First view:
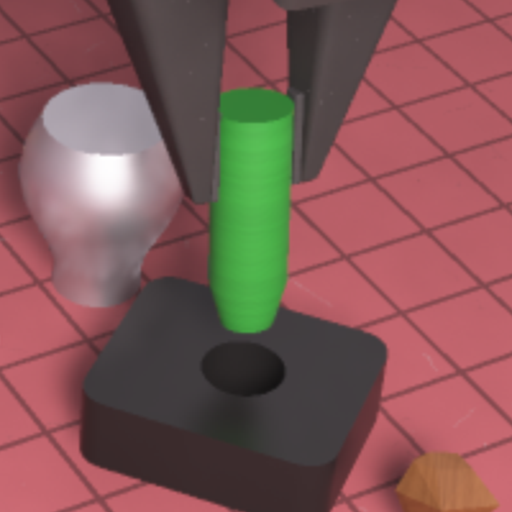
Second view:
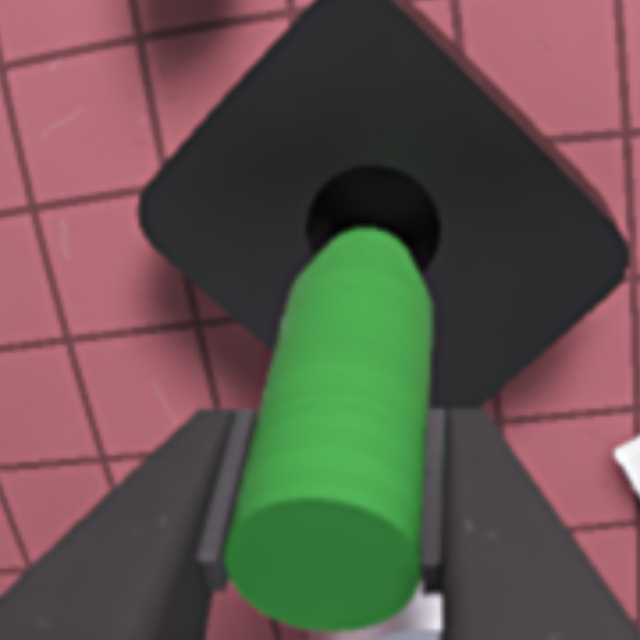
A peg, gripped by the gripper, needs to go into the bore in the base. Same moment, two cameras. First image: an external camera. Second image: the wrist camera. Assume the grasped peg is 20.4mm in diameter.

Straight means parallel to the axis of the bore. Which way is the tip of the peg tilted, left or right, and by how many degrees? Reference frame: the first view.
Right, 4.4 degrees
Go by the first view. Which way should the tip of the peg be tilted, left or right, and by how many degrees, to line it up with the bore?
Left, 4.4 degrees
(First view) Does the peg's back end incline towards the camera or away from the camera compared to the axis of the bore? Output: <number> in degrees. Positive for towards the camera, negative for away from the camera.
-8.9
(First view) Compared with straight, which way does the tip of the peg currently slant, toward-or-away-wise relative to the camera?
Toward the camera
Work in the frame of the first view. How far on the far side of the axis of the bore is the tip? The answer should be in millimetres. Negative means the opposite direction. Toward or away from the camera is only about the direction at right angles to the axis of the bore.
1
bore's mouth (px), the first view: [243, 368]
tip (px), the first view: [246, 319]
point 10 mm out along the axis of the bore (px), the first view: [246, 339]
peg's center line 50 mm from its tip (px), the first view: [251, 143]
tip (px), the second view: [366, 269]
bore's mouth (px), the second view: [373, 230]
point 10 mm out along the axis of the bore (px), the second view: [368, 250]
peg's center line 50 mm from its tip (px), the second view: [332, 501]
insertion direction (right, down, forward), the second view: [-0.01, -0.46, 0.89]
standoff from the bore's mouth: 16 mm
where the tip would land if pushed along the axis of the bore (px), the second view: [374, 236]
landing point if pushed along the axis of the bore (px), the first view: [241, 366]
